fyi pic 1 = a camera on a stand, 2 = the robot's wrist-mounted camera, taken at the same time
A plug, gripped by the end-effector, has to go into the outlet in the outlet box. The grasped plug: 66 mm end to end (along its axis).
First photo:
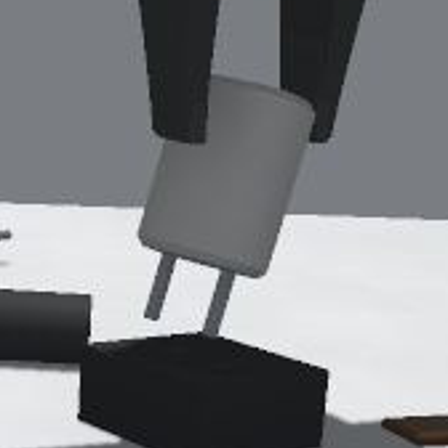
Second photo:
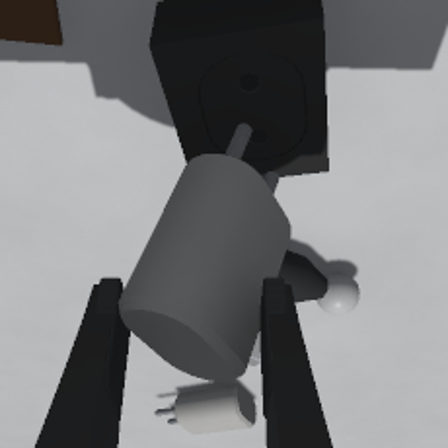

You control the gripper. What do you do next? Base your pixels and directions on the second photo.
Swing the plug's rear end 17 degrees right and 3 degrees towards the camera, pivoting on its tip. Twist it 19 degrees clockwise, as seen from its rear end. Move the plug 1.5 mm left and 10.0 mm towards the camera. Then push it straight in.
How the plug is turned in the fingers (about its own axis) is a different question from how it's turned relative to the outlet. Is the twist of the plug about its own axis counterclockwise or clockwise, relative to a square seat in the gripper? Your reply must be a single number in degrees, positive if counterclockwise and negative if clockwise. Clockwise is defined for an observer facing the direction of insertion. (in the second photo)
+31
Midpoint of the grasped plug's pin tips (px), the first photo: (179, 328)
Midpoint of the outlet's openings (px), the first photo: (202, 358)
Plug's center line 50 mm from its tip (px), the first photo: (233, 149)
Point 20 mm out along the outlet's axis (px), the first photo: (207, 285)
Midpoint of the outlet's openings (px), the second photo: (254, 111)
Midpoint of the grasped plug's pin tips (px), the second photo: (259, 152)
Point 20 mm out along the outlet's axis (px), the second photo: (254, 159)
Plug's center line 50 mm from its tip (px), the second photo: (203, 291)
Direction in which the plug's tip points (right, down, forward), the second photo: [0.32, -0.82, 0.48]
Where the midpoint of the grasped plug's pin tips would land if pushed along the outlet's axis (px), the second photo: (259, 138)
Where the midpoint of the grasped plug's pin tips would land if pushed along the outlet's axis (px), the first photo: (177, 350)
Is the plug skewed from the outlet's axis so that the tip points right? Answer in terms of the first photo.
No
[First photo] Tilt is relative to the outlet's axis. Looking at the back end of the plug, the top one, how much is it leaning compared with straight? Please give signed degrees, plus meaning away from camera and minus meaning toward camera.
+12°
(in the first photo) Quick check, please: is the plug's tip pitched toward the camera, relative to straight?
Yes
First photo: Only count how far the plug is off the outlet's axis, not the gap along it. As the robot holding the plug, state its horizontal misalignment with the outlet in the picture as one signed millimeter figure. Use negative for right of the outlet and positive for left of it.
+6.8 mm
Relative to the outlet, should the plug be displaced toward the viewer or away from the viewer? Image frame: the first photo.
Toward the viewer
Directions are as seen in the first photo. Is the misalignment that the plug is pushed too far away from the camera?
Yes
